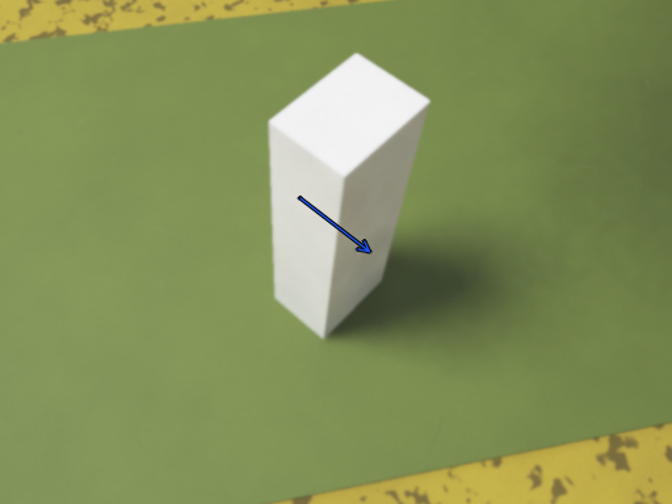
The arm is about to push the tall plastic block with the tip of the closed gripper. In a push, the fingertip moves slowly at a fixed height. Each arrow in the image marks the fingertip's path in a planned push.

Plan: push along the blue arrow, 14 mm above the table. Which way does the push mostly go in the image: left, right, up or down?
right

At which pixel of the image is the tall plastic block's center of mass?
[337, 218]

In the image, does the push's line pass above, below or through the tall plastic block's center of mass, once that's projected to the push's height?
Above it

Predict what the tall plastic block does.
It slides, and turns clockwise by about 55° (seen from above).
